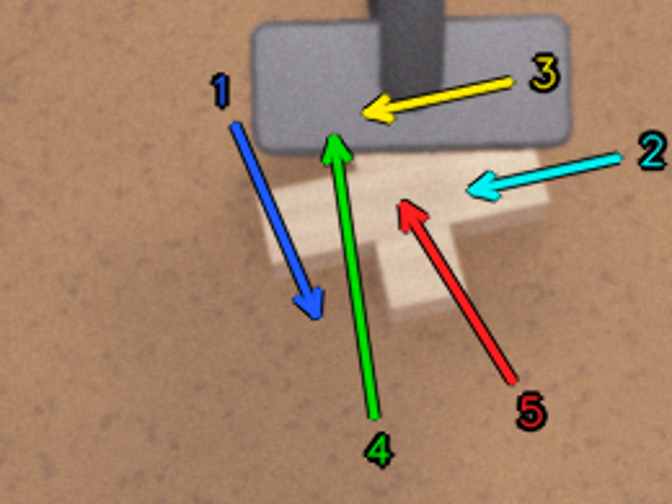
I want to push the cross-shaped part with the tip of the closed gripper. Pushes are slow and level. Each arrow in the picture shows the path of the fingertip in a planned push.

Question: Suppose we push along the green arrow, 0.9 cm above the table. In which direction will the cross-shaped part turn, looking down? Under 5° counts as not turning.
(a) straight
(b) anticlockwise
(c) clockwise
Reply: c
